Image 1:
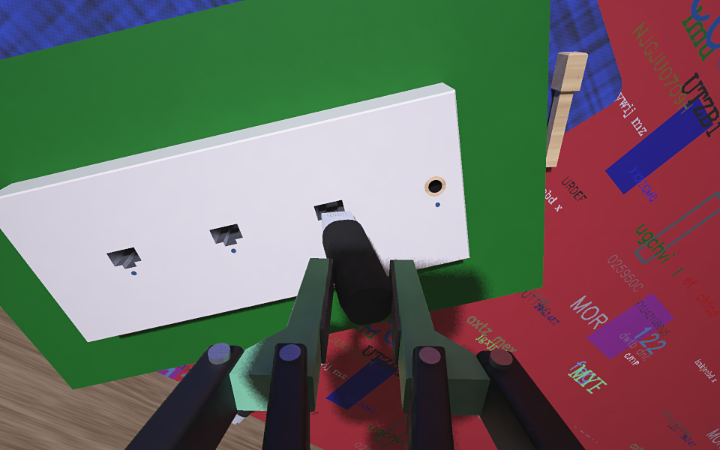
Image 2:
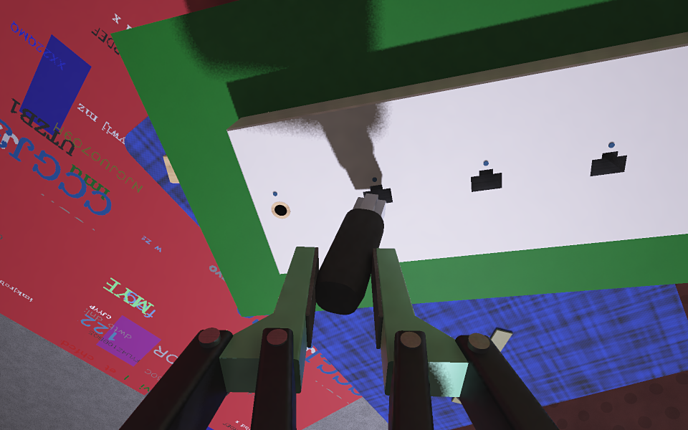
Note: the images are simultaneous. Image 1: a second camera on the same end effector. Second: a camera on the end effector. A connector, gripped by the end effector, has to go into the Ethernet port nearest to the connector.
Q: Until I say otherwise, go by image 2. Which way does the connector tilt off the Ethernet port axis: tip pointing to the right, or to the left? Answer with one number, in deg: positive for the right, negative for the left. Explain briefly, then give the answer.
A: Tip at (371, 205)
50 mm back along its center line: (340, 285)
If it were straight, that would be at (364, 285)
The difference has a component of 23.5 px to the left
At about 3.33 px/mm, that's 23.5 / 3.33 = 7.1 mm
Its tail end leans asin(7.1 / 50) = 8° that way, so its tip points to the right
Final answer: +8

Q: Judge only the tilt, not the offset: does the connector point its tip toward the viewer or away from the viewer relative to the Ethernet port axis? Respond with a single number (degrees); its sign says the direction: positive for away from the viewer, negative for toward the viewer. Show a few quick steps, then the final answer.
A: Tip at (371, 205)
50 mm back along its center line: (340, 285)
If it were straight, that would be at (364, 285)
The difference has a component of 3.5 px away from the viewer
At about 2.55 px/mm, that's 3.5 / 2.55 = 1.4 mm
Its tail end leans asin(1.4 / 50) = 2° that way, so its tip points toward the viewer
Final answer: -2

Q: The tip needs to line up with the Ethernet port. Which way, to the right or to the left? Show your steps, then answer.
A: Tip at (371, 205), Ethernet port at (377, 197)
Gap along the axis ≈ 7.9 mm
Pushed straight in, it lands at (372, 196)
Its miss has a component of 5.4 px to the left
Scale that way ≈ 2.32 px/mm
Offset = 5.4 / 2.32 = 2.3 mm
Final answer: Right

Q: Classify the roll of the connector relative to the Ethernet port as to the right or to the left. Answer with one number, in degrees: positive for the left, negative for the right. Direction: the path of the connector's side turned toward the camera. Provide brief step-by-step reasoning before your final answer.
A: Across its tip, its midline runs from (358, 203) to (385, 207)
Matched to the Ethernet port, that would run from (358, 206) to (385, 204)
So it's rolled about 13° to the right
Final answer: -13

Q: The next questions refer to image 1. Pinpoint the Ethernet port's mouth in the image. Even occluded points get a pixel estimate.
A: (329, 210)

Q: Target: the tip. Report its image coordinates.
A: (336, 219)

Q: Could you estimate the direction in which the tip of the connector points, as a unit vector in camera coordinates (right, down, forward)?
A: [-0.22, -0.45, 0.87]

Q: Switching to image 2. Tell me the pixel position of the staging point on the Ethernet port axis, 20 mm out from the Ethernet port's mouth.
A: (376, 221)

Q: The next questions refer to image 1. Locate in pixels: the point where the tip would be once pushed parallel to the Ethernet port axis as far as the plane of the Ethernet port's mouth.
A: (335, 210)
